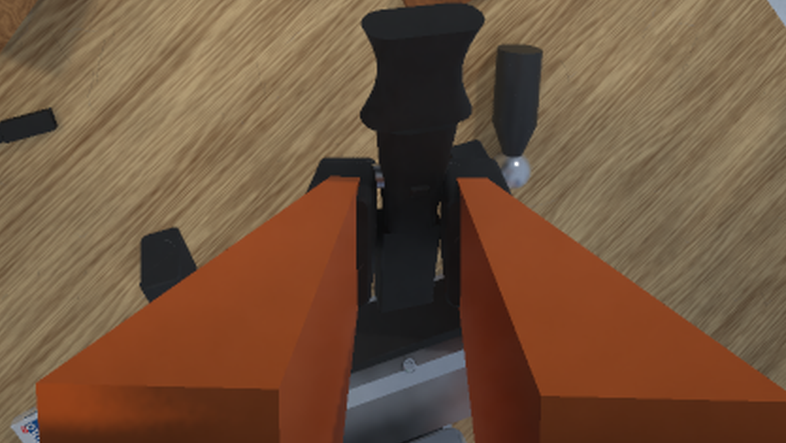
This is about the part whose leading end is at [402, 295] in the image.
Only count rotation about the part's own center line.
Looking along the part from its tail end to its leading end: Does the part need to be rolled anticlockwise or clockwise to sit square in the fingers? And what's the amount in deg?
15.3 deg clockwise
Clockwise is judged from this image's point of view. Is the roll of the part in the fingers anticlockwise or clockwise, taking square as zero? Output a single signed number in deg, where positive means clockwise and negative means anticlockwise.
-15.3
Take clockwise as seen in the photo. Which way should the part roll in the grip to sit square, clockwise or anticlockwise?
Clockwise
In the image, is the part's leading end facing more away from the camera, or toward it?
Away
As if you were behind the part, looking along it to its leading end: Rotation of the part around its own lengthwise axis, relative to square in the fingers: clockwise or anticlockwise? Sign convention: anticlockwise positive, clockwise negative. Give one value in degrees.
15.3
